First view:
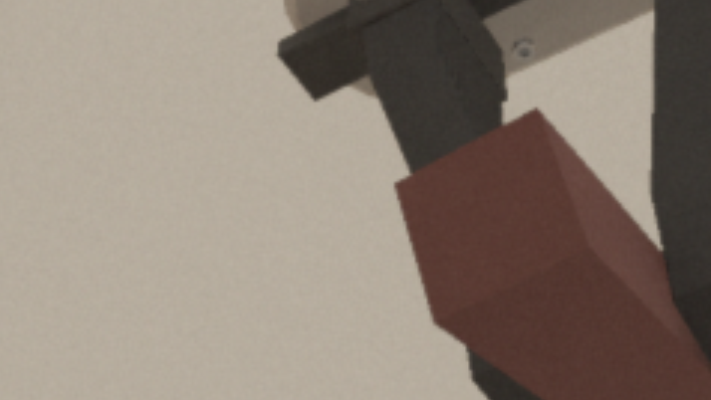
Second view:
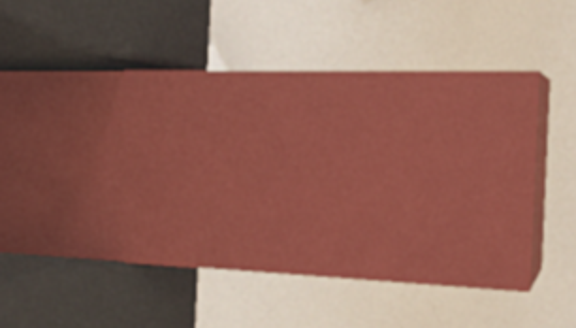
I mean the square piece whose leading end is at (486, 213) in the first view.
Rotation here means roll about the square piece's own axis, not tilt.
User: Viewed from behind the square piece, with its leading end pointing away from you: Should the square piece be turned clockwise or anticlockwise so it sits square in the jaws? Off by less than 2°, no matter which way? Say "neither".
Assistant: Anticlockwise
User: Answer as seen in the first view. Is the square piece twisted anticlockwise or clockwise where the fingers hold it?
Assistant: Anticlockwise
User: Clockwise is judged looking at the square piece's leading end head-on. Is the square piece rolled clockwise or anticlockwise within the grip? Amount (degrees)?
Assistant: Anticlockwise, 4°
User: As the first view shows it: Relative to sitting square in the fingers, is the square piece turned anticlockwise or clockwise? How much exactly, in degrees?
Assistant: Anticlockwise, 4°
